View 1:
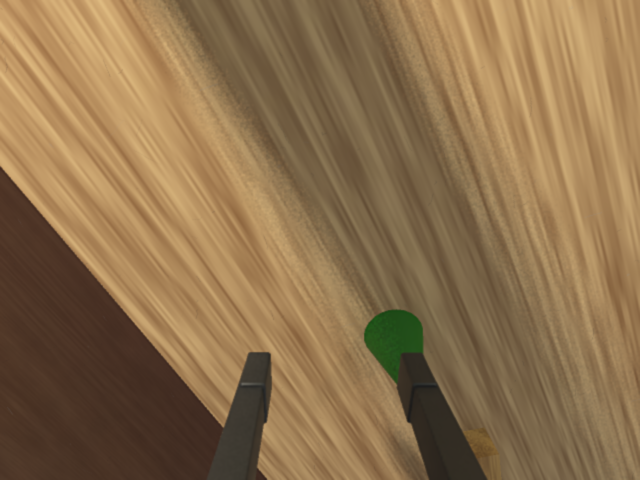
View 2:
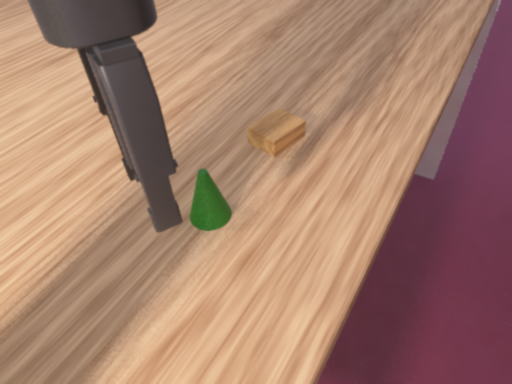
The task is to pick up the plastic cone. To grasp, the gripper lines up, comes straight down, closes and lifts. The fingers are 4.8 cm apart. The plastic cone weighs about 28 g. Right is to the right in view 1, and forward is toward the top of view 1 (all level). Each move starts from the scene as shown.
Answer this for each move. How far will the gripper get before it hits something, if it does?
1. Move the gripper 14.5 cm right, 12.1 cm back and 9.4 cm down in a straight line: About 9.7 cm
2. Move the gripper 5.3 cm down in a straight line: All the way
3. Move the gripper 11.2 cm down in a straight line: About 9.4 cm
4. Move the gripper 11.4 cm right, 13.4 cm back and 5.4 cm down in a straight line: All the way
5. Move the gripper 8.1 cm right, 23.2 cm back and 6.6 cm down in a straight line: All the way
